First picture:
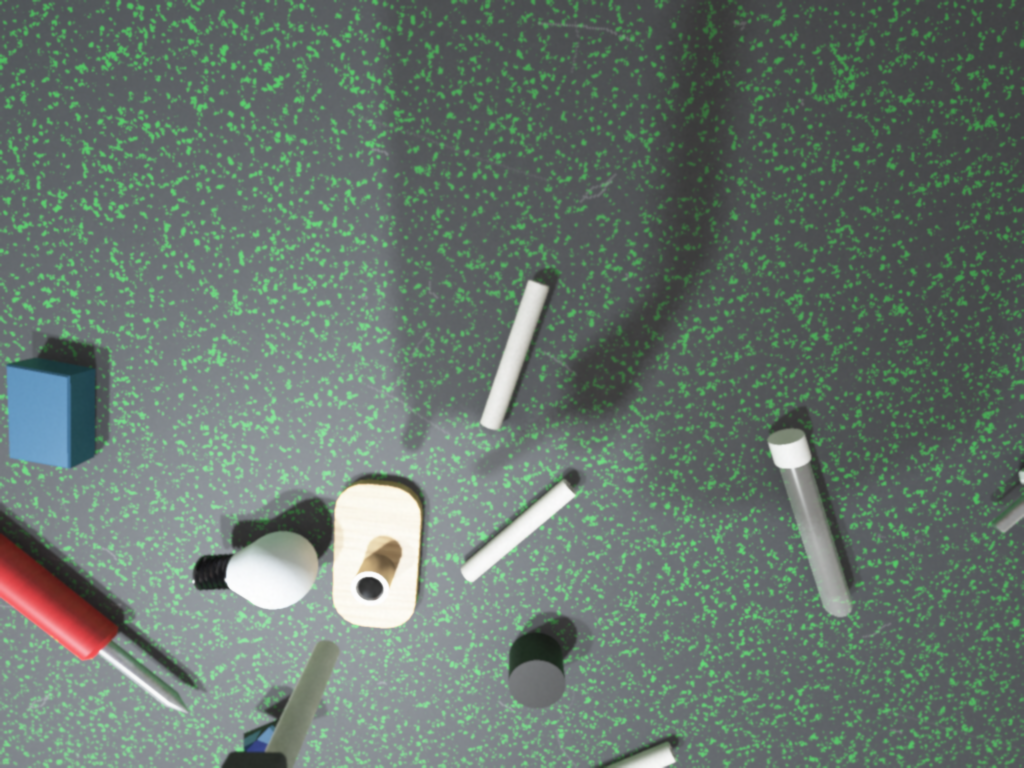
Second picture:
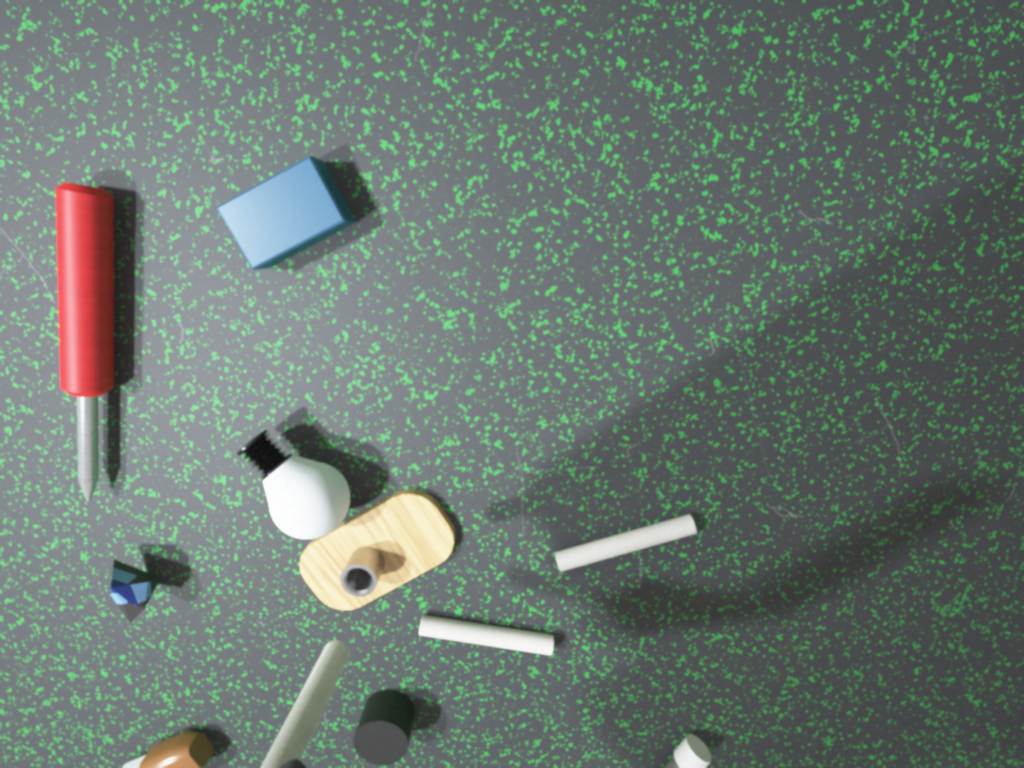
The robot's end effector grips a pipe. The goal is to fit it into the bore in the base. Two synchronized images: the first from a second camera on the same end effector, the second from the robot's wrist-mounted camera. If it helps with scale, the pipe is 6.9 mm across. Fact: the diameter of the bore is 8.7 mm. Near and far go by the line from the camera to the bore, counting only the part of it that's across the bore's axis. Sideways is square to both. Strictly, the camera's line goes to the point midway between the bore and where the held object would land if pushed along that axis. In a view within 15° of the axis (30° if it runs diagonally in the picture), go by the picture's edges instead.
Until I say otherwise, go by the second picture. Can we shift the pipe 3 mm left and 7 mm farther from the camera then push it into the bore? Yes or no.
No. Tilt the pipe's rear end 3° closer to the camera, pivoting on its tip. Then make that move, and slide it straight in.
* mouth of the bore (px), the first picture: [369, 588]
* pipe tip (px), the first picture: [326, 650]
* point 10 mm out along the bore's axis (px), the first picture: [361, 607]
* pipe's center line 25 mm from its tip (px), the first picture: [288, 738]
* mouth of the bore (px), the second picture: [358, 580]
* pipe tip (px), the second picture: [337, 651]
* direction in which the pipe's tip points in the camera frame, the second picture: [0.07, -0.29, 0.96]
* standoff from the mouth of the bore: 39 mm
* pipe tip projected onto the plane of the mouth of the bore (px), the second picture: [375, 567]
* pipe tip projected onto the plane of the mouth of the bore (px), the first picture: [366, 567]
